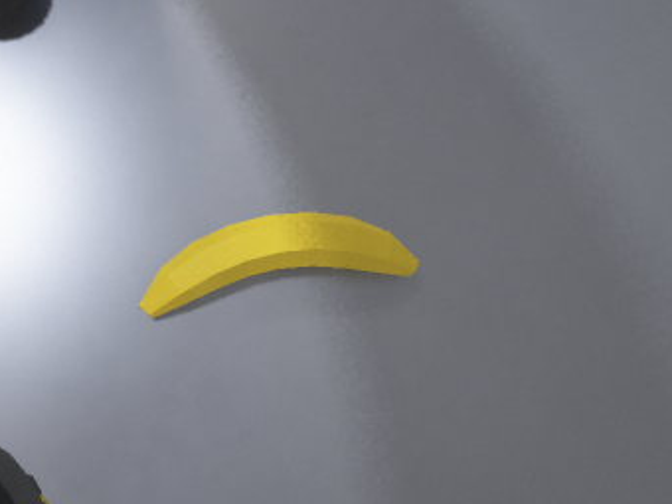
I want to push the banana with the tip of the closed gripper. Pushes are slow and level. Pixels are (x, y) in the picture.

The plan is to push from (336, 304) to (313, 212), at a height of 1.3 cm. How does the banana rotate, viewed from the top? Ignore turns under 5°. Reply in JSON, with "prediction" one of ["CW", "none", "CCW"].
{"prediction": "CCW"}
